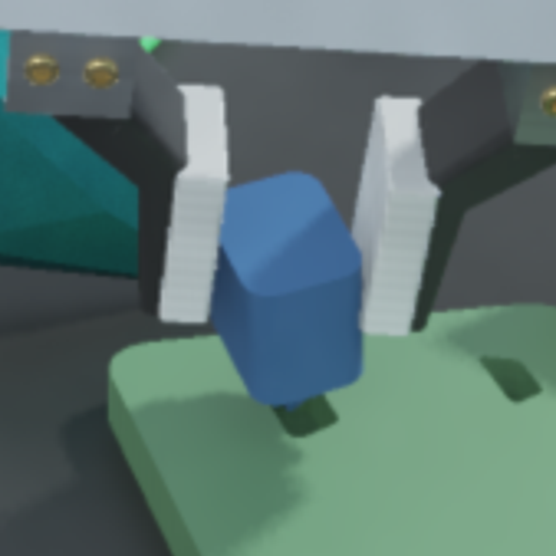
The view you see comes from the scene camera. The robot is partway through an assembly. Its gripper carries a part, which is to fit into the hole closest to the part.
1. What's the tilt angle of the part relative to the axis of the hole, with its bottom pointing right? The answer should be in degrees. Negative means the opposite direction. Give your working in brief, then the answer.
Bottom at (287, 372)
20 mm back along its center line: (284, 280)
If it were straight, that would be at (294, 258)
The difference has a component of 8.7 px left
At about 6.69 px/mm, that's 8.7 / 6.69 = 1.3 mm
Its tail end leans asin(1.3 / 20) = 4° that way, so its bottom points right
So: +4
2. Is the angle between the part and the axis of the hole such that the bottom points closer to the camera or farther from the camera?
Farther
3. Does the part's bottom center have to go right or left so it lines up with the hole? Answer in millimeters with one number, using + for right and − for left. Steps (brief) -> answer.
Bottom at (287, 372), hole at (297, 401)
Gap along the axis ≈ 5.1 mm
Pushed straight in, it lands at (285, 400)
Its miss has a component of 12.1 px left
Scale that way ≈ 6.48 px/mm
Offset = 12.1 / 6.48 = 1.9 mm
So: +1.9
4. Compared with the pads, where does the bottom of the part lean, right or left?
Right
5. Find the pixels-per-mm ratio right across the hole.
6.5
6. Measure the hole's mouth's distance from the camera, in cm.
40.3 cm
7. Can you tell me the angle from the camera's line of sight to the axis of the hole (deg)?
59°
